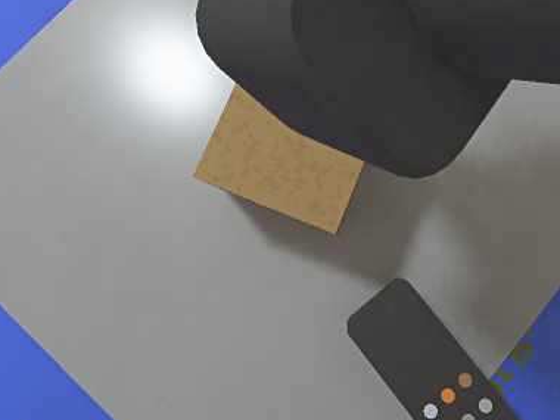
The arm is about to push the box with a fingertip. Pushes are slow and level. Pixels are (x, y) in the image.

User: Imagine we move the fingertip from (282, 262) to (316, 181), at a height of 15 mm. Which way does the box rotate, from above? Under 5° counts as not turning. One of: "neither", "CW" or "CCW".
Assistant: CCW
